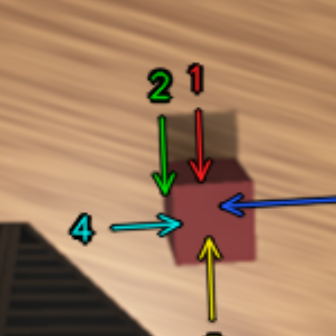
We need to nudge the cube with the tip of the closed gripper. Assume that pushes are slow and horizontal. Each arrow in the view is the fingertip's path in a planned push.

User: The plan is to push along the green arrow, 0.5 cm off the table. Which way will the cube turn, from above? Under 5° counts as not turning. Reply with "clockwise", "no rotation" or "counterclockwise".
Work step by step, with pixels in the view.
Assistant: The push goes from (162, 118) to (165, 192).
In the view, it goes mostly down.
The center of mass is at (207, 209). Projected to the push's height, it's at (202, 200).
The push's line passes left of the center of mass.
Pushing down, left of the center of mass, turns it counterclockwise.
Answer: counterclockwise
